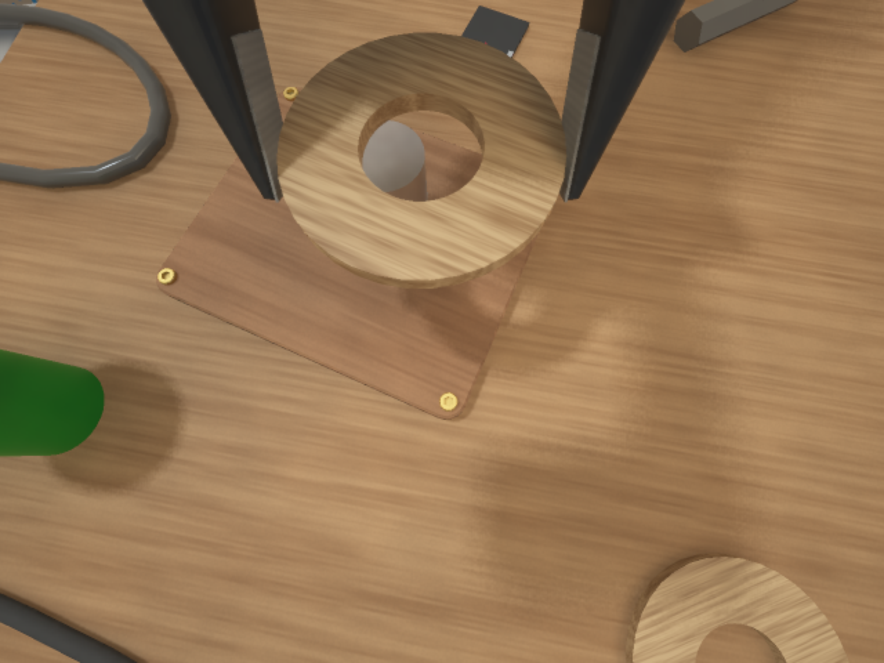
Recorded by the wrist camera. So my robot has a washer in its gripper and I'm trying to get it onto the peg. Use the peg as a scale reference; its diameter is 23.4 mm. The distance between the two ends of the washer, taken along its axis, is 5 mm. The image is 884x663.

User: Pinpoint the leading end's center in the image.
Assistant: (422, 160)

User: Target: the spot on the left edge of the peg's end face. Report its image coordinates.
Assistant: (338, 160)

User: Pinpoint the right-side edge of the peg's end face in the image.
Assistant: (424, 149)

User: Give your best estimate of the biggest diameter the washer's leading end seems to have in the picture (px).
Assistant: 274

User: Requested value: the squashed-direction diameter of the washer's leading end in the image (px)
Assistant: 235

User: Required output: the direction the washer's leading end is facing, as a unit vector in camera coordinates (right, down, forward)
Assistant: [0.01, 0.26, 0.97]

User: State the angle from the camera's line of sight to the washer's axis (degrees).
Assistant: 37.5

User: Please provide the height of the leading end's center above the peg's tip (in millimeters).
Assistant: 18

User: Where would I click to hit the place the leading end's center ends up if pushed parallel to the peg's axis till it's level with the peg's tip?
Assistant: (425, 208)

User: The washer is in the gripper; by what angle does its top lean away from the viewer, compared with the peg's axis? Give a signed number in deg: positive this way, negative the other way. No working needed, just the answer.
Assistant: -1.1

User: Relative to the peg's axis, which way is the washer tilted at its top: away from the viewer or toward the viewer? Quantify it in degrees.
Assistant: 1.1° toward

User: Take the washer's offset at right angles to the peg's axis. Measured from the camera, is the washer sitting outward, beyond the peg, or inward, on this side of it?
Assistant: Inward

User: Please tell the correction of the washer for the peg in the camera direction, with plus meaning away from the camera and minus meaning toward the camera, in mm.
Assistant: +18 mm
